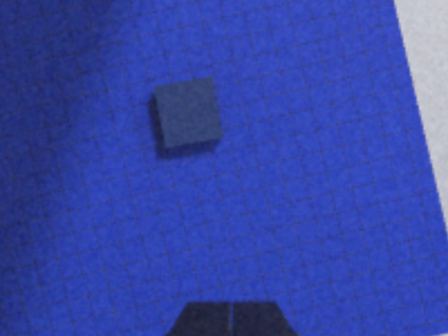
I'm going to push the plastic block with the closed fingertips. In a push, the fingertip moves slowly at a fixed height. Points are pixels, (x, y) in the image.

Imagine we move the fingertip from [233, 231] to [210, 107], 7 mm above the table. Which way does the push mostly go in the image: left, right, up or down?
up

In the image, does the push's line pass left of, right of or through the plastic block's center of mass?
Right of it

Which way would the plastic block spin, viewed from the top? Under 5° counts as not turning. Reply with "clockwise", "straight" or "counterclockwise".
counterclockwise
